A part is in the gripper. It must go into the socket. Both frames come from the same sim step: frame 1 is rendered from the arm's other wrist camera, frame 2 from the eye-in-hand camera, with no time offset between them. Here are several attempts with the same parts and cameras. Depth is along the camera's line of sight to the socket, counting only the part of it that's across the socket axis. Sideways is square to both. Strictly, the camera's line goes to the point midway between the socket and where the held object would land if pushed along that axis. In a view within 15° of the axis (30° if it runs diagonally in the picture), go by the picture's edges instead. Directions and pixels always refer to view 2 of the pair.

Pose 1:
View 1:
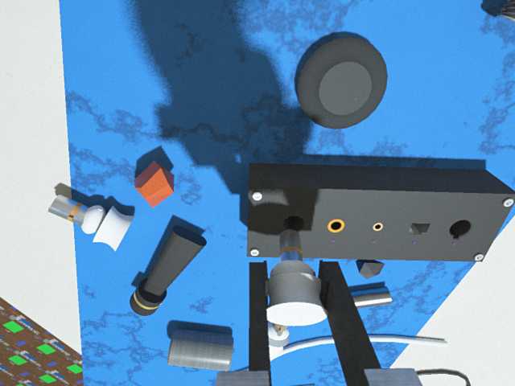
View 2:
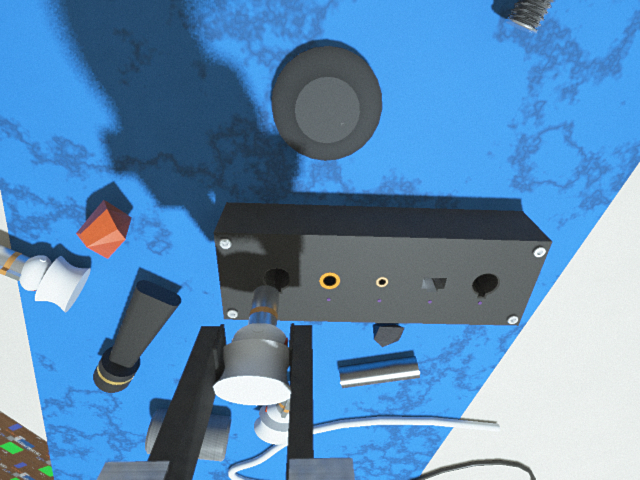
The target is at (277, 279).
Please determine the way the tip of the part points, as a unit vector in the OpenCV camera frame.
[0.01, -0.68, 0.74]

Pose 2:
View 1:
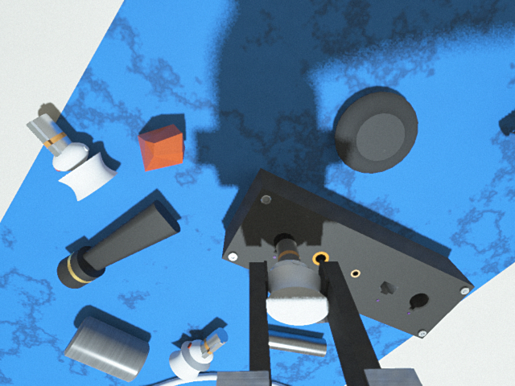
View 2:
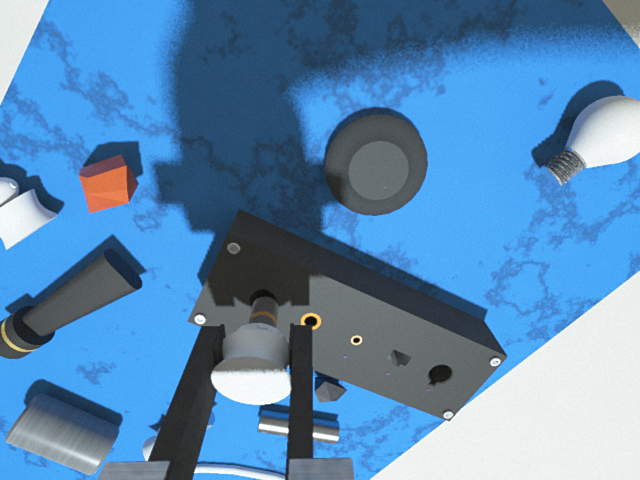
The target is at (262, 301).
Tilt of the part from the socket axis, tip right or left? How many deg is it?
0 degrees
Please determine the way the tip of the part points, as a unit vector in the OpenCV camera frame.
[-0.02, -0.42, 0.91]

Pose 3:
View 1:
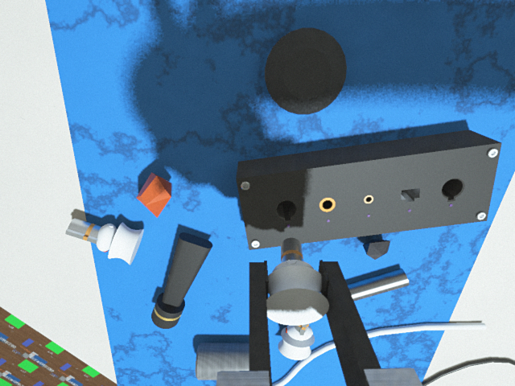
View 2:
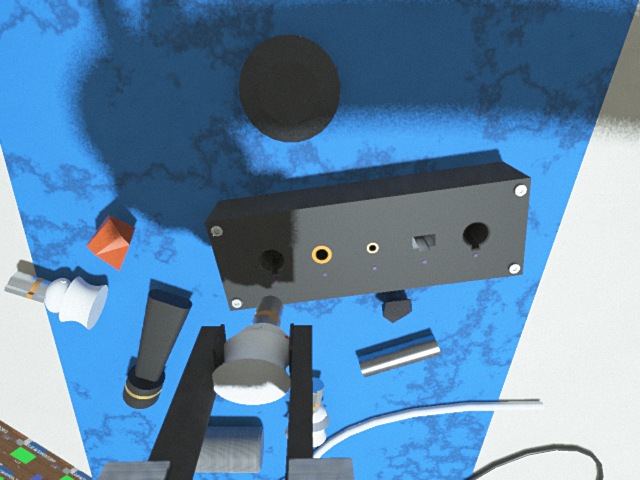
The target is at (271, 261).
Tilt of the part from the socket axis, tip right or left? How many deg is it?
3 degrees right
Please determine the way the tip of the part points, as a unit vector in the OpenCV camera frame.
[0.05, -0.45, 0.89]

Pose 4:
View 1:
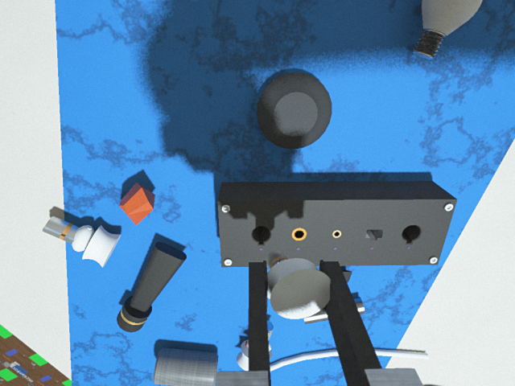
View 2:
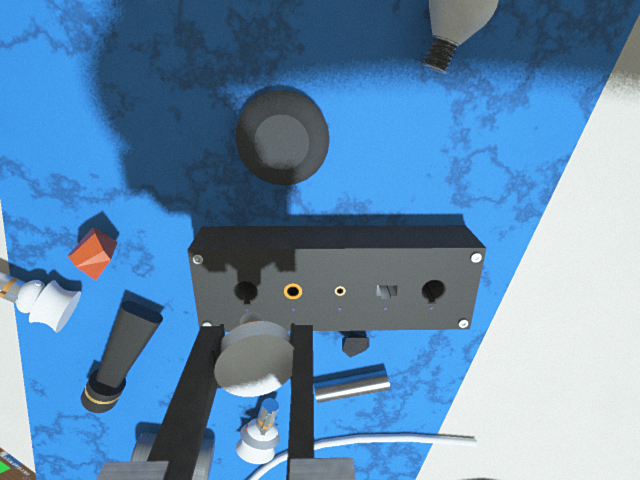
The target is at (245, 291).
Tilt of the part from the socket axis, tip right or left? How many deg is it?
5 degrees left
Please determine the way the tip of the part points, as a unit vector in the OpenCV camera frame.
[-0.20, -0.12, 0.97]

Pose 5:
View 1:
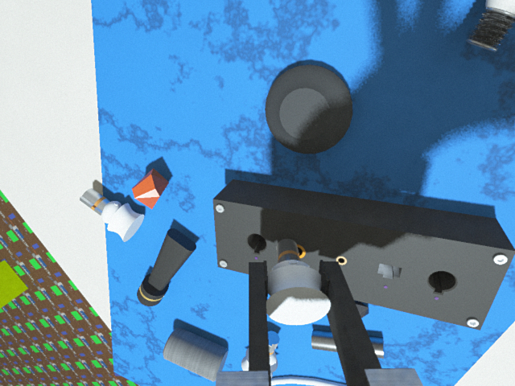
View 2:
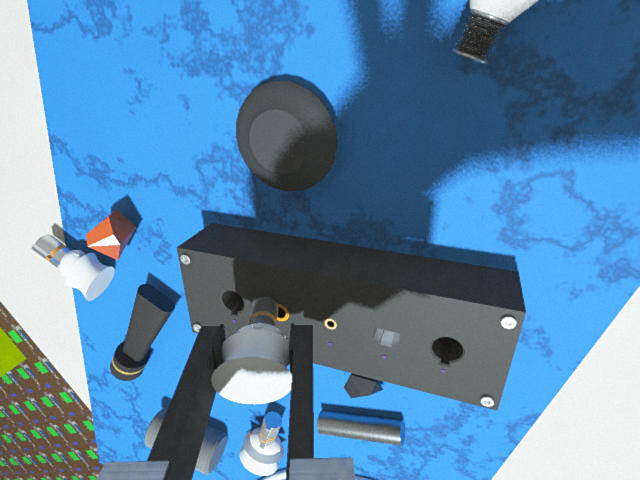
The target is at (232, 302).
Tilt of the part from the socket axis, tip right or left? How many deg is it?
15 degrees left
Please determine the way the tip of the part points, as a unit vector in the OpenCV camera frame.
[-0.02, -0.42, 0.91]

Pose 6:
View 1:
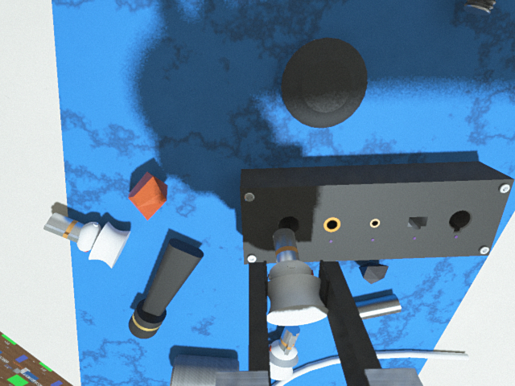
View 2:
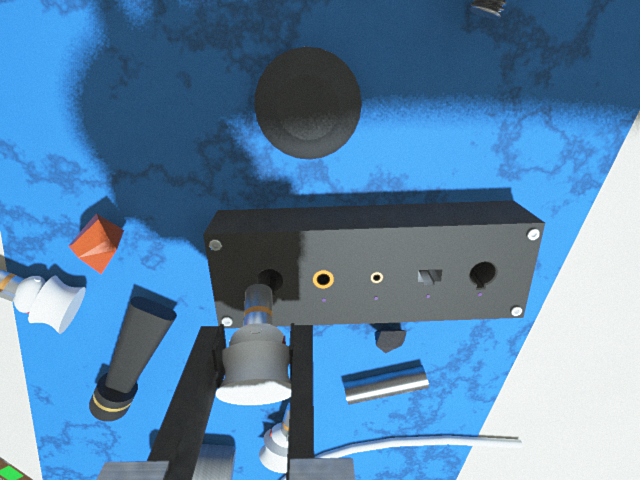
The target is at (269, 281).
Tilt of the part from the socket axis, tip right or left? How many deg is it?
8 degrees left
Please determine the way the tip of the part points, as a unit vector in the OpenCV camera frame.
[-0.09, -0.72, 0.69]
